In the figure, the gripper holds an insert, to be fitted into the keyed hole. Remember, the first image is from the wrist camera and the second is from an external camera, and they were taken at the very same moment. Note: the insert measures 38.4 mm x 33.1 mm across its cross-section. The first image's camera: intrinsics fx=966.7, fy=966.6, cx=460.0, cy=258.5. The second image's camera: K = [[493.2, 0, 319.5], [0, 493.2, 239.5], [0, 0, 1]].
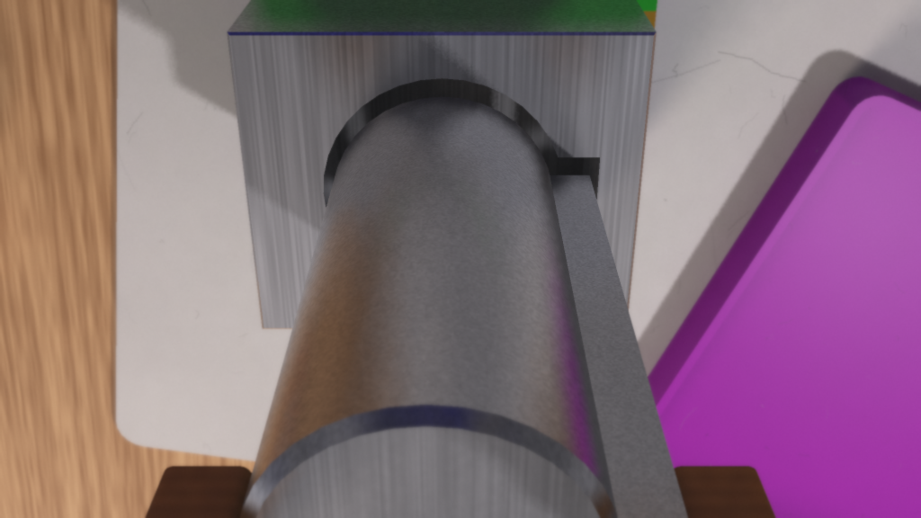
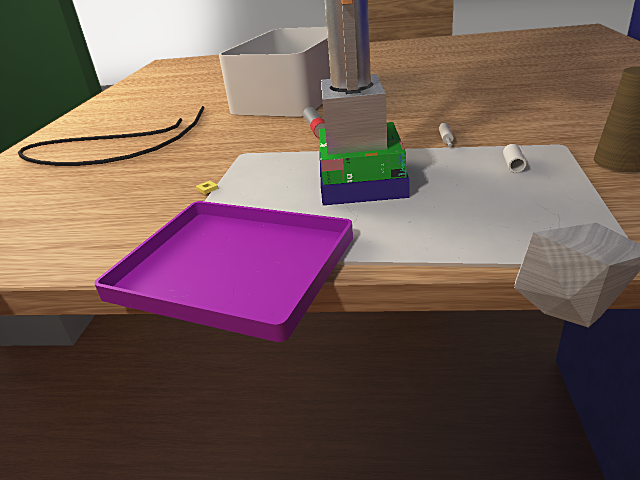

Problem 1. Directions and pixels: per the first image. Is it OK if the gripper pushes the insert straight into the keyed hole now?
Yes. It's lined up and straight, so push it straight in.
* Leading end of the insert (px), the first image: (443, 198)
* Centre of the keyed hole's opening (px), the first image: (443, 193)
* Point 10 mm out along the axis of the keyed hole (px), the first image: (442, 223)
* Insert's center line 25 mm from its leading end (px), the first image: (439, 281)
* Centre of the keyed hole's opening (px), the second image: (351, 85)
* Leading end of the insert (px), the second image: (351, 84)
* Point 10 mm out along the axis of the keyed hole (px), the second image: (350, 73)
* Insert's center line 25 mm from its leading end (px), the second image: (349, 53)
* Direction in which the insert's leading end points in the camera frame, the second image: [0.09, 0.84, 0.53]
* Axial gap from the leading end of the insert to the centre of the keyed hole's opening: 1.2 mm
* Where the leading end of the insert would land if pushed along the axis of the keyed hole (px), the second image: (351, 85)
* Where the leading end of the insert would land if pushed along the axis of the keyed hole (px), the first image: (443, 195)
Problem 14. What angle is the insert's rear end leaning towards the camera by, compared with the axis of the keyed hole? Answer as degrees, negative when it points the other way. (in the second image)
0.0
